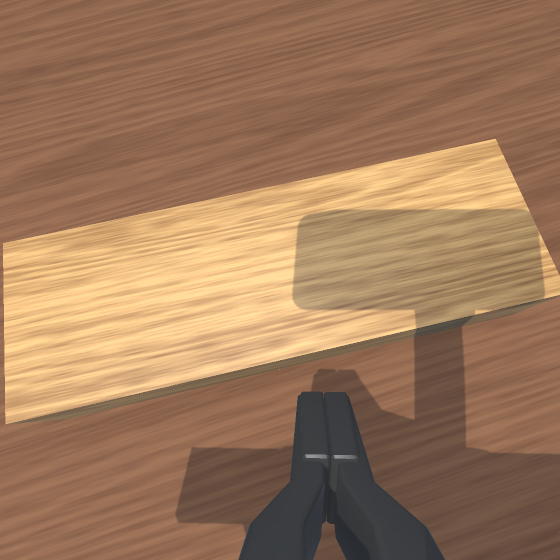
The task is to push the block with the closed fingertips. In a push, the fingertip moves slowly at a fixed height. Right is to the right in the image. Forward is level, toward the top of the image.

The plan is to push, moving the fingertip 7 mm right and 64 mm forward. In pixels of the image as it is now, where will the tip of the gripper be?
(337, 211)

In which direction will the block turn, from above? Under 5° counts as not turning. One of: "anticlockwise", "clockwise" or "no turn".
anticlockwise
